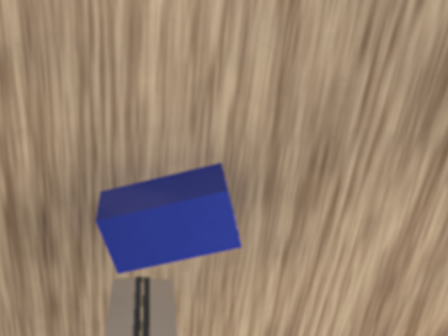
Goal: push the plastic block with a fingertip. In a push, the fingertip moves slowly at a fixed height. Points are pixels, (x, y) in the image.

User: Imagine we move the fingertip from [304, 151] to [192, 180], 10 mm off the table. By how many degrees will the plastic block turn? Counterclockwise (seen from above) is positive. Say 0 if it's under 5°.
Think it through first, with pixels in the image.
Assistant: In the image, it goes mostly left.
The center of mass is at [169, 218]. Projected to the push's height, it's at [169, 213].
The push's line passes above the center of mass.
Pushing left, above the center of mass, turns it counterclockwise.
Answer: 15
